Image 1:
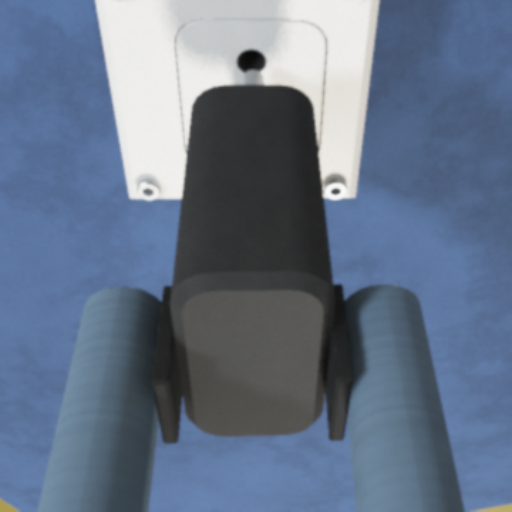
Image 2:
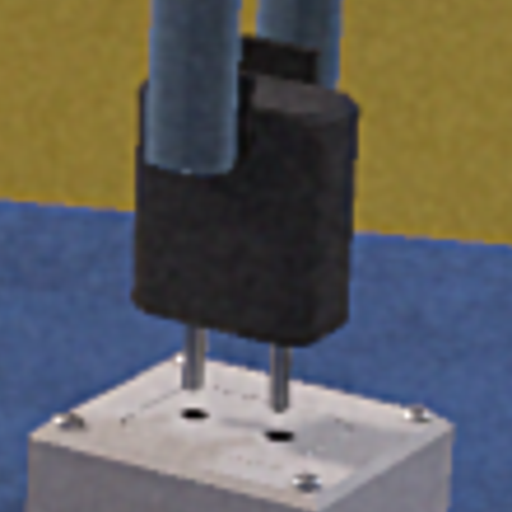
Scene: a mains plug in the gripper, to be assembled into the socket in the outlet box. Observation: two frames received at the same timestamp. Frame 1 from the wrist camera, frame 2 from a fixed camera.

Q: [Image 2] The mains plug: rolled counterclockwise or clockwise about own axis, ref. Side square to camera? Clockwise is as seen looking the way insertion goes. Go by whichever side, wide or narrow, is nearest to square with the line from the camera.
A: Clockwise
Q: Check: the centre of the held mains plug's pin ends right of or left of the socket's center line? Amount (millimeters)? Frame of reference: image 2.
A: 0 mm
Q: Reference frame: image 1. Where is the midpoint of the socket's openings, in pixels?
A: [252, 99]
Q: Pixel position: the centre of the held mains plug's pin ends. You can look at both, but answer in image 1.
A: [253, 115]
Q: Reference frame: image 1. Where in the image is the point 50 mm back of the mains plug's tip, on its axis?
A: [253, 309]
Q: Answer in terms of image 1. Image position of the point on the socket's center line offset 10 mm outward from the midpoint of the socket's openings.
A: [251, 128]
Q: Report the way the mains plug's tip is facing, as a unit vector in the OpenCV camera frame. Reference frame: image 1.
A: [-0.03, -0.66, 0.75]
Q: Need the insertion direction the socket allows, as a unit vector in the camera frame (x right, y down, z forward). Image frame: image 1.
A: [-0.03, -0.66, 0.75]
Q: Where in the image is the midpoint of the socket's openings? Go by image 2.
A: [236, 425]
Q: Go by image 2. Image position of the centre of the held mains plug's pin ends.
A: [235, 399]
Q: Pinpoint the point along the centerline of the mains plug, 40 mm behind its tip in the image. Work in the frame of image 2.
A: [244, 198]
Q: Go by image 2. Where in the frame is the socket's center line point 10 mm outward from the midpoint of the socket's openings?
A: [238, 375]
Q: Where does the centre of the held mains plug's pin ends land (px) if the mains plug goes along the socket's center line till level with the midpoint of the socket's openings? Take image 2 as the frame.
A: [234, 425]
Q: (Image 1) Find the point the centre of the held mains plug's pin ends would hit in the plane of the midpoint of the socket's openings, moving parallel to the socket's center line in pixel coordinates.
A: [253, 100]
